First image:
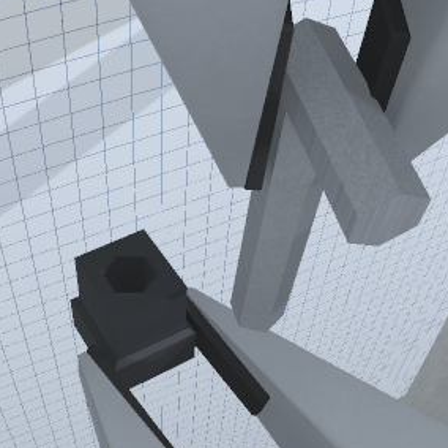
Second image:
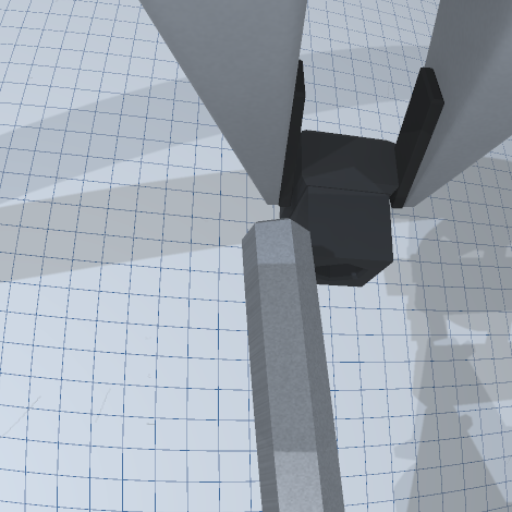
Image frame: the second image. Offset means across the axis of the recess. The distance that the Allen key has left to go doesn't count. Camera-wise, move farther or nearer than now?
Farther
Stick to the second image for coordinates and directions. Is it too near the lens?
Yes
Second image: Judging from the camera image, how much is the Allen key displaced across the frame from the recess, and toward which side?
10.0 mm toward the left
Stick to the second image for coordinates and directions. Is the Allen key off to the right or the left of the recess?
It's off to the left.
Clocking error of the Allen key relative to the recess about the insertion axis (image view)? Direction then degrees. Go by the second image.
CW 14 deg
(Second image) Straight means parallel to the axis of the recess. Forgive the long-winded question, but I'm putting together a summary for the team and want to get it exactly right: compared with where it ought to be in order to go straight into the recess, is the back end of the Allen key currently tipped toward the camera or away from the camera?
Toward
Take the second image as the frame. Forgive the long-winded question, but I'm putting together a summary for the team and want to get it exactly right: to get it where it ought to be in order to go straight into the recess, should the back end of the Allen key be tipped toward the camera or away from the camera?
Away
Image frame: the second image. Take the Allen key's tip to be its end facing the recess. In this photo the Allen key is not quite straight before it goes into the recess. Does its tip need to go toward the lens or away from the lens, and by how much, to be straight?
Toward the lens, 7°
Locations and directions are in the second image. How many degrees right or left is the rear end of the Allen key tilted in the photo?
6° right.
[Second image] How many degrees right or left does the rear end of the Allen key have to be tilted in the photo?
6° left.
